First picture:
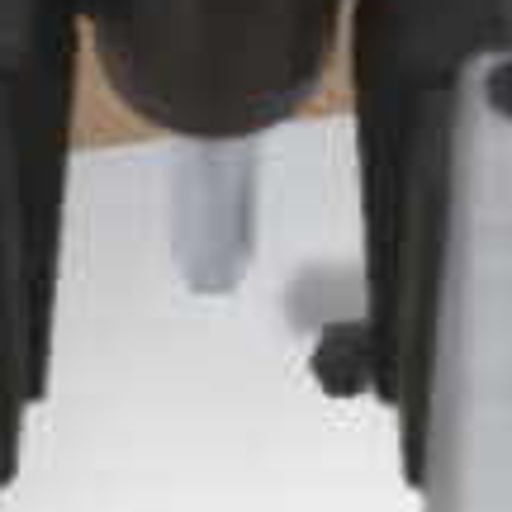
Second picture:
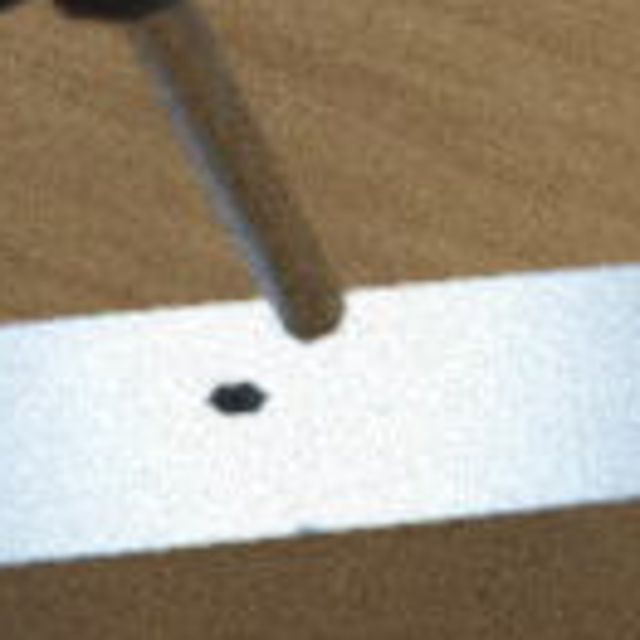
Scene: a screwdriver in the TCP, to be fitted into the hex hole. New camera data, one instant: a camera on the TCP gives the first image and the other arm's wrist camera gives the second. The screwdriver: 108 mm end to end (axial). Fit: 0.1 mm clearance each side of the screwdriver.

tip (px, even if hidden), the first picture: (212, 257)
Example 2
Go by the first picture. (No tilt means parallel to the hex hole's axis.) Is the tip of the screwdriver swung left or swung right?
It's swung left.
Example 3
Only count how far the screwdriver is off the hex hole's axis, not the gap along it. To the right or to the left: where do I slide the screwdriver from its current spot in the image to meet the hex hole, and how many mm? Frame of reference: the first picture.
To the right, 8 mm
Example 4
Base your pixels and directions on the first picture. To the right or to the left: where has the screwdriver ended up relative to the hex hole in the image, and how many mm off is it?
To the left, 8 mm
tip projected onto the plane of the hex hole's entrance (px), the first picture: (264, 299)
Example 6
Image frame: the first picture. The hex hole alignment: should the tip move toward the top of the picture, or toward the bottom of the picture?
down
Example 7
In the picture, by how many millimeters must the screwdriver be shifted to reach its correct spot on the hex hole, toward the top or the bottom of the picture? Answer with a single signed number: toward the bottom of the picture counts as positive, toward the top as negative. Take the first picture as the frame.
+6 mm
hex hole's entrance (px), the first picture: (348, 358)
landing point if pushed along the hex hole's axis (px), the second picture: (320, 426)
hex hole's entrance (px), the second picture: (237, 398)
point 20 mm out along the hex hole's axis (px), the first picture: (273, 298)
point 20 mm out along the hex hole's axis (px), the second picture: (232, 246)
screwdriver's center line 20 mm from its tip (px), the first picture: (213, 175)
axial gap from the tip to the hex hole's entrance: 13 mm
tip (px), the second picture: (319, 325)
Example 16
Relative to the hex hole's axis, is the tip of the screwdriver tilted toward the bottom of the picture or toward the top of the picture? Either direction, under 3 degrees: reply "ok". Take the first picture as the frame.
ok
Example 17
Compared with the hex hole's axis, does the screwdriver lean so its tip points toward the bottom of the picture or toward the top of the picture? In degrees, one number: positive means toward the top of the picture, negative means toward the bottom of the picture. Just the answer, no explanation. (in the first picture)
-1
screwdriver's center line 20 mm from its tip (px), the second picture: (246, 184)
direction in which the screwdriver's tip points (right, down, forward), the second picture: [0.38, 0.64, 0.66]
